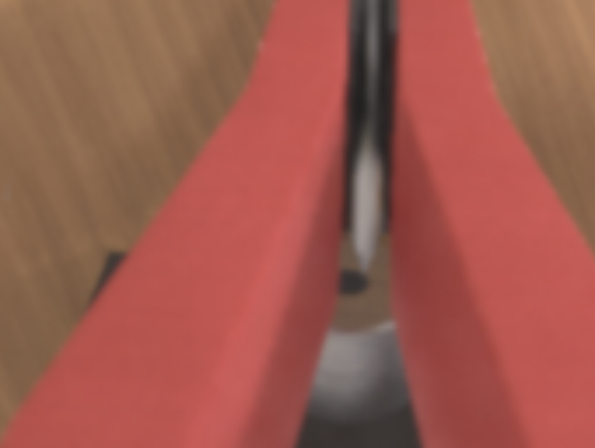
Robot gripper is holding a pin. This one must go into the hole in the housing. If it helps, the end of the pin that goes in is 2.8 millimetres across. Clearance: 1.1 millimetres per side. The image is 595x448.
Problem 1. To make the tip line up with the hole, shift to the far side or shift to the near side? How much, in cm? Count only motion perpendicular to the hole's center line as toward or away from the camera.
0.2 cm to the far side
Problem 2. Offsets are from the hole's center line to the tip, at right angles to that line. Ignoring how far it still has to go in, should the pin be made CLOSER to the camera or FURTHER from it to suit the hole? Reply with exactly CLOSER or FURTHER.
FURTHER
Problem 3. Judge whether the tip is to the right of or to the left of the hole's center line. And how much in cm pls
0.2 cm right
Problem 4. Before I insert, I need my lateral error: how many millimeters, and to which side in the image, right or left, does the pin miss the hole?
2 mm, right
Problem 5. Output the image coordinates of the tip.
(364, 271)
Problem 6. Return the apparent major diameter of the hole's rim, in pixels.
45
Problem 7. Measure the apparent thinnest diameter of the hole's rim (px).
27
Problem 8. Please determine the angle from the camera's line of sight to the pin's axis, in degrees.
54.9
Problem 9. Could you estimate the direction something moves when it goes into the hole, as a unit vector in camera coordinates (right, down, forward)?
[-0.01, 0.95, 0.32]
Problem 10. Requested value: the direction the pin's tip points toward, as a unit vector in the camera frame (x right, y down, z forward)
[-0.01, 0.95, 0.32]
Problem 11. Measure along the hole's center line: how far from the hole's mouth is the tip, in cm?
0.3 cm
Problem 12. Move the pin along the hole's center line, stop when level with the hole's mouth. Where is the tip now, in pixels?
(363, 295)
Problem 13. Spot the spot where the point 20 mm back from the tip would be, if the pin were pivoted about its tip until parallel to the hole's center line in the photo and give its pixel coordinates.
(370, 106)
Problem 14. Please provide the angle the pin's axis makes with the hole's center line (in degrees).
0.0
